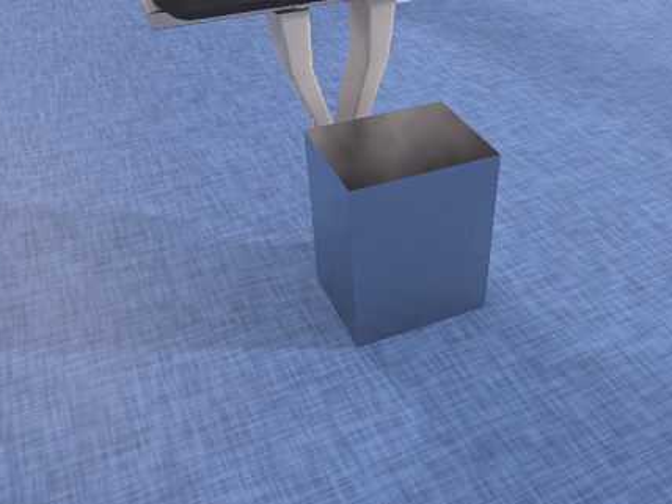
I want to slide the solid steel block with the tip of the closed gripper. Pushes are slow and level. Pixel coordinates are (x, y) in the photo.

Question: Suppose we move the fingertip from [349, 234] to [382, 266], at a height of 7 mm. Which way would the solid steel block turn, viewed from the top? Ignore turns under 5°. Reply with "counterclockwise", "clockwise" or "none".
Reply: none
